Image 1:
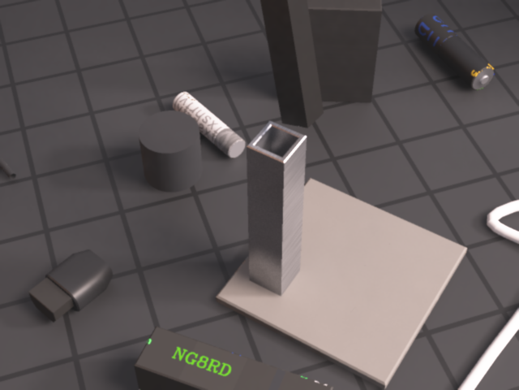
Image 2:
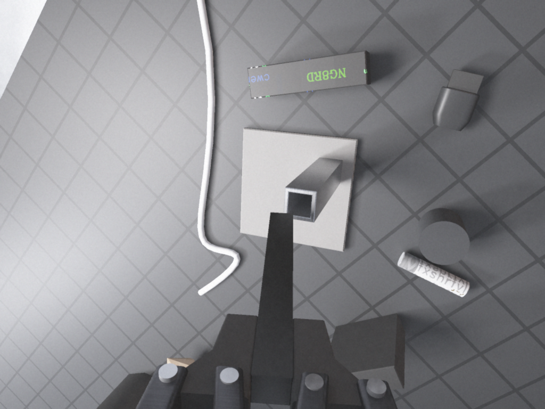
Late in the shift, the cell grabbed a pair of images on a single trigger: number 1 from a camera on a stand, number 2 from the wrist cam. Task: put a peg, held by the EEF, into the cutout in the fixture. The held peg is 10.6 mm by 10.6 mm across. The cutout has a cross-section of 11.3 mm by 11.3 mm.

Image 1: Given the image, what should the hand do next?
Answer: Tilt the peg's tail end 10° right and 14° closer to the camera, pivoting on its tip. Move the peg 0.0089 m left and 0.0033 m closer to the camera. Then slide it straight in.
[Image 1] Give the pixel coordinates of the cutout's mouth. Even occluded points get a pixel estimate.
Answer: [276, 140]
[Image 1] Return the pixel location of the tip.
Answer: [302, 118]
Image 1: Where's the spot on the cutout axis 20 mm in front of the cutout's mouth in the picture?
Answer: [277, 98]
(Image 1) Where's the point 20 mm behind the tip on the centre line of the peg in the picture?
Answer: [294, 66]
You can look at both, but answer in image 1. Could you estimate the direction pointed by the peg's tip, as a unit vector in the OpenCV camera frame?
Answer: [0.17, 0.82, 0.55]
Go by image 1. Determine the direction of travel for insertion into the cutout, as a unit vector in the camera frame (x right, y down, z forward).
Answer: [0.00, 0.66, 0.75]
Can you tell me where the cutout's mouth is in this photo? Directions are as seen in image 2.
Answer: [299, 205]
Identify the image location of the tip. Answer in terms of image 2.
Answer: [281, 222]
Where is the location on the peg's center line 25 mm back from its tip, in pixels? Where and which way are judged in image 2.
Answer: [279, 251]
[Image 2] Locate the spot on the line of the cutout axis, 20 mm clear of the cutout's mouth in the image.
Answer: [287, 218]
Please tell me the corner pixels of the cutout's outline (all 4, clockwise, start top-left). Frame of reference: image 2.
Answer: [288, 192], [312, 195], [310, 218], [287, 214]
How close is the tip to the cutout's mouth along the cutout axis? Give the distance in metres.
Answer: 0.0078 m
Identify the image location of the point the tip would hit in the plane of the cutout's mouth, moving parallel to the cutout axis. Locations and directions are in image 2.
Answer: [285, 217]
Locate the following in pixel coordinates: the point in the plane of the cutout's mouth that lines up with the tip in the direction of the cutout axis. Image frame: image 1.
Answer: [302, 134]
